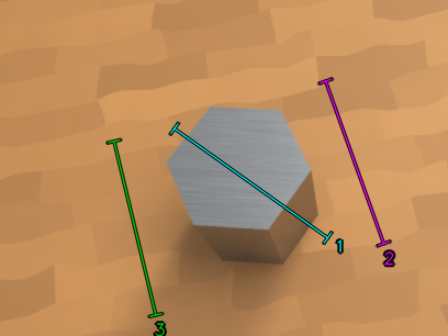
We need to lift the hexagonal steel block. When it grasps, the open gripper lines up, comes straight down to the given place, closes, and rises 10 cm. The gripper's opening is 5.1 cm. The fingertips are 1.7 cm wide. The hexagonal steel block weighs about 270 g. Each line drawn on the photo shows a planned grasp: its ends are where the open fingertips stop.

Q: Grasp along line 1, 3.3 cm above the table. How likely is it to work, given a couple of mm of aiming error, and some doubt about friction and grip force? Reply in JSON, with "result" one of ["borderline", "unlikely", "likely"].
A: {"result": "likely"}
